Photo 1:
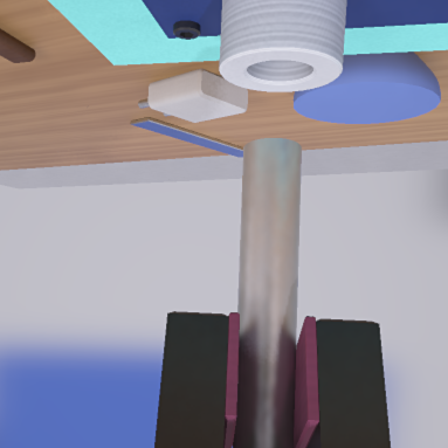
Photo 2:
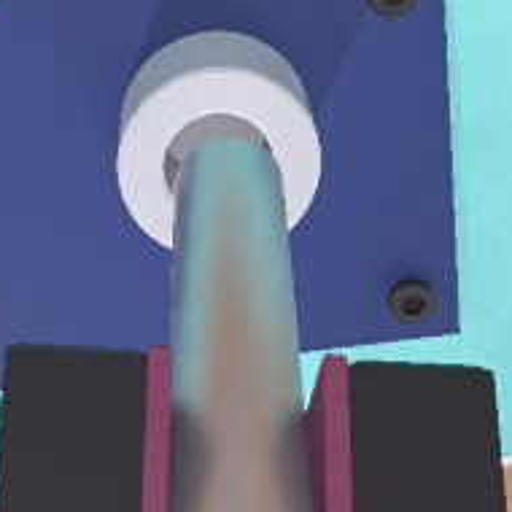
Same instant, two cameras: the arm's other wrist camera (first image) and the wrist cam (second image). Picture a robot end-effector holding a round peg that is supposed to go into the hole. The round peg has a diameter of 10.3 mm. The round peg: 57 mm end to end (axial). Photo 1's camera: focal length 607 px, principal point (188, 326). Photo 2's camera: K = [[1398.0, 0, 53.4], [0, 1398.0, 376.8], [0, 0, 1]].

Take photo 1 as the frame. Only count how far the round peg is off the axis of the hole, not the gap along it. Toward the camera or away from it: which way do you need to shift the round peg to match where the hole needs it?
Toward
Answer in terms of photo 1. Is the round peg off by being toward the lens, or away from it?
Away from the lens, 2.7 mm.
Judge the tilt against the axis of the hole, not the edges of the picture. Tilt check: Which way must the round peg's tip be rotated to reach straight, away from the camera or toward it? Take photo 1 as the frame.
The tip must be rotated 8.5° toward the camera.
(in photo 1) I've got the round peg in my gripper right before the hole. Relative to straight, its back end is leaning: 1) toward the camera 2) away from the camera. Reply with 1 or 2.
1
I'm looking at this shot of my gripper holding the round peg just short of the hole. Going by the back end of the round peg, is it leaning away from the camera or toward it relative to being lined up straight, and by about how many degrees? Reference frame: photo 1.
Toward the camera, 8.5°
